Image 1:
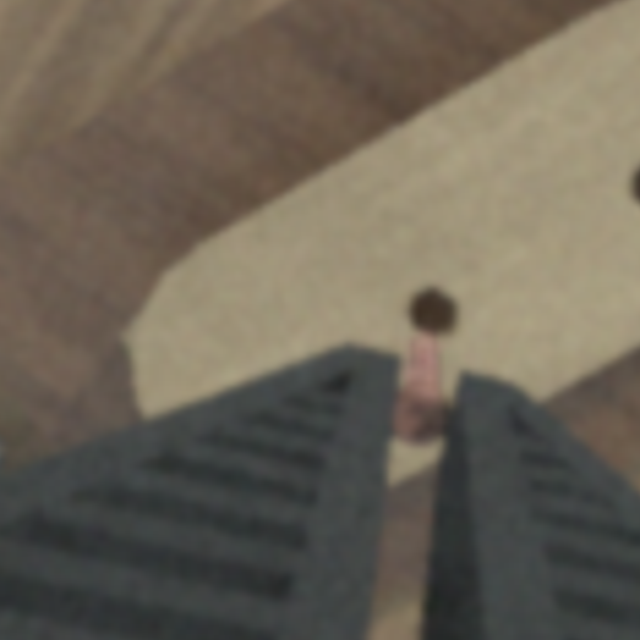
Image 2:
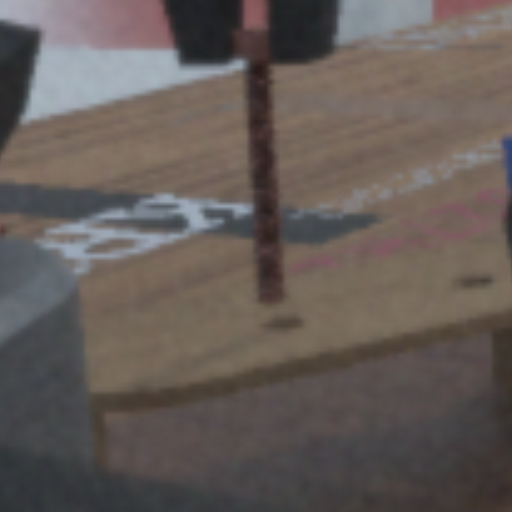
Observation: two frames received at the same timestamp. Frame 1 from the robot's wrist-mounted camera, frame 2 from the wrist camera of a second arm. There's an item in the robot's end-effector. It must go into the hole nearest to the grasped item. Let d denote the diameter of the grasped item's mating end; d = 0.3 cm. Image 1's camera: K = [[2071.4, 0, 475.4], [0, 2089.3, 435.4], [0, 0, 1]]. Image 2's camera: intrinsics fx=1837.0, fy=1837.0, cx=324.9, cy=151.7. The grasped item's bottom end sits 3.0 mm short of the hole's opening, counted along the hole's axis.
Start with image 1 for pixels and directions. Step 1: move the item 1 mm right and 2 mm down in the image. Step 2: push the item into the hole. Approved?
No. That move goes the wrong way. Shift the item 1 mm right and 2 mm up in the image. Then slide it straight in.
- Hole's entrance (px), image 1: (432, 315)
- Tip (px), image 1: (424, 349)
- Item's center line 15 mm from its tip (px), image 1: (421, 385)
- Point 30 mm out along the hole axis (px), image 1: (423, 395)
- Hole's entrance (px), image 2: (281, 323)
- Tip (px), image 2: (271, 301)
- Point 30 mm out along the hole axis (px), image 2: (259, 25)
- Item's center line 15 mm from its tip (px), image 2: (262, 151)
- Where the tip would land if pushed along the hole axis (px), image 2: (274, 330)
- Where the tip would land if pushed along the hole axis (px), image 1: (425, 342)
